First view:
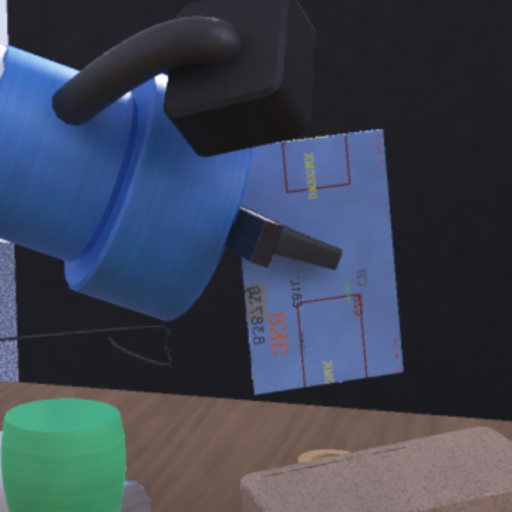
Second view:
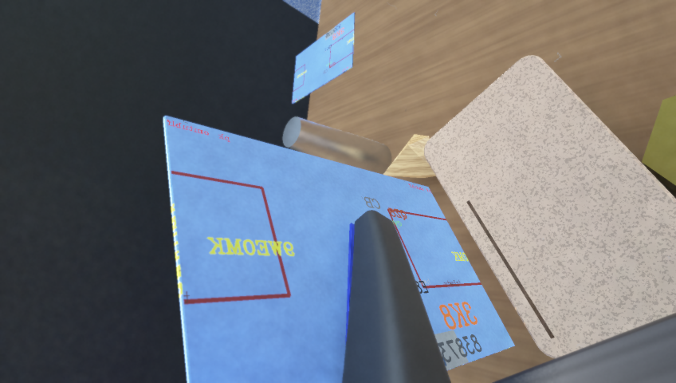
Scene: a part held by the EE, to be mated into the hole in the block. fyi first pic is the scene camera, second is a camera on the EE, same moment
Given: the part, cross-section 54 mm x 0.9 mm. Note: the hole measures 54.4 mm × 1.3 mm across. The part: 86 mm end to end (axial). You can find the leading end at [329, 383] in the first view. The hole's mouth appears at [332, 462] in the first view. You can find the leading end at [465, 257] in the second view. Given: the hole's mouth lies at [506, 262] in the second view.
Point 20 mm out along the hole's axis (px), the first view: [325, 407]
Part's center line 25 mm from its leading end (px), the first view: [322, 313]
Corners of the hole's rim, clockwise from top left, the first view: [260, 476], [402, 447], [403, 448], [261, 477]
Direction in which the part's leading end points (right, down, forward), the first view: [0.11, 0.99, 0.11]
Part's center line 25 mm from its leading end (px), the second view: [418, 255]
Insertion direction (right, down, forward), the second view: [0.69, 0.12, 0.72]
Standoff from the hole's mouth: 28 mm
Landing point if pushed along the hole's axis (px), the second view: [501, 256]
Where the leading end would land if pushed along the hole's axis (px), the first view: [339, 460]

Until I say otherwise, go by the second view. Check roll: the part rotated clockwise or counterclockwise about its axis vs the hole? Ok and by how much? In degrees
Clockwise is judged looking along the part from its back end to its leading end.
0.0°

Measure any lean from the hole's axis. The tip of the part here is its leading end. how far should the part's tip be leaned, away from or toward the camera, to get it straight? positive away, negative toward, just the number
+1.6°

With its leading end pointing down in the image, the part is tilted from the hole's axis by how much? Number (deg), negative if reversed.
2.0

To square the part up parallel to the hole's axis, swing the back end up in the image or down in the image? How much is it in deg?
2.0° down

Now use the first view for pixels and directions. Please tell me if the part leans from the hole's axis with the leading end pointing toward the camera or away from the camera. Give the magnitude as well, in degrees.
1.2° toward

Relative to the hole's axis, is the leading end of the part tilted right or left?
Left

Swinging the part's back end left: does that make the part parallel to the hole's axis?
Yes
